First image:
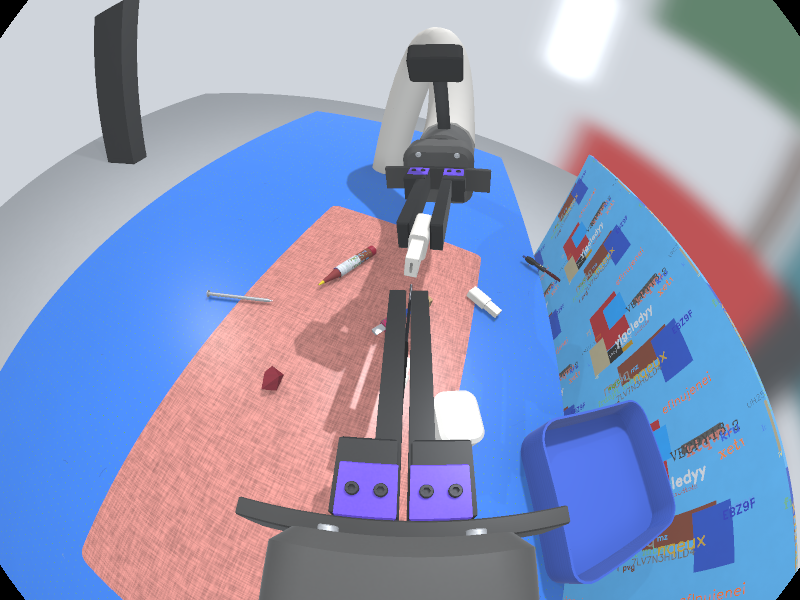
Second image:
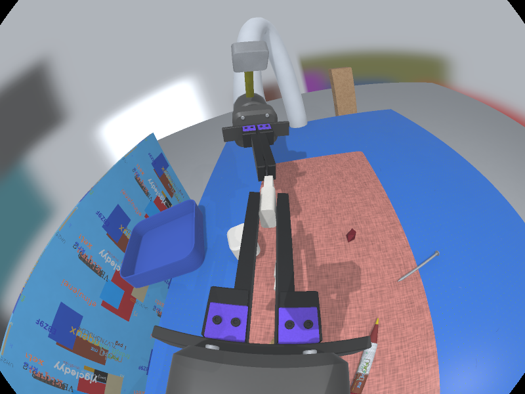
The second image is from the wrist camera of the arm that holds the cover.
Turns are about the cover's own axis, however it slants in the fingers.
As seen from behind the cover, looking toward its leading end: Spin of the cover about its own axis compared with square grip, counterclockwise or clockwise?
counterclockwise
